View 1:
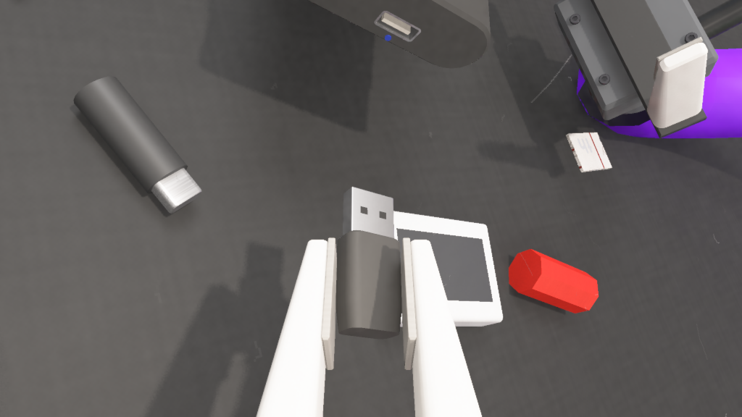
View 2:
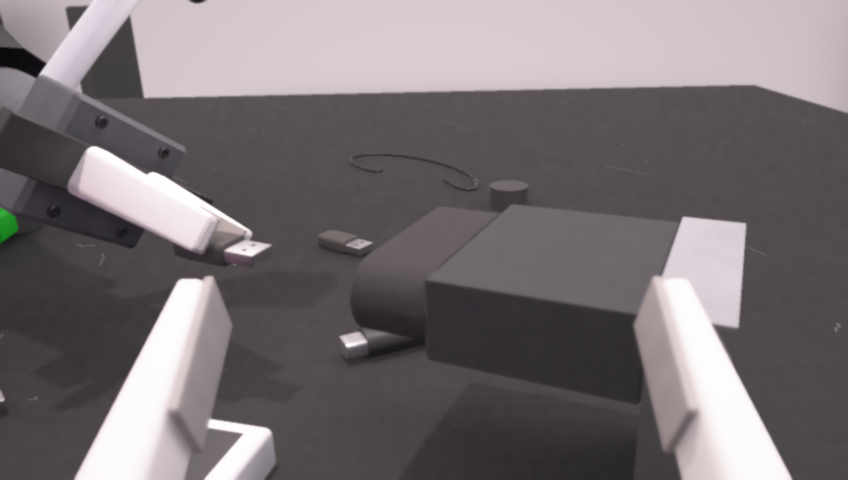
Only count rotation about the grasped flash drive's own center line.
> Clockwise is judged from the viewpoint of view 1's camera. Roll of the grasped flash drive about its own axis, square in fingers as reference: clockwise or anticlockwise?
Clockwise

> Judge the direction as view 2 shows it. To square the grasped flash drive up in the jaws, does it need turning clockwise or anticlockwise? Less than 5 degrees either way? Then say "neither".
Clockwise

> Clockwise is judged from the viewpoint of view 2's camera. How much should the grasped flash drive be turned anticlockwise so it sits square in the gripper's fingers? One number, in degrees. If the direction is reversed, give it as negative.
-31.3
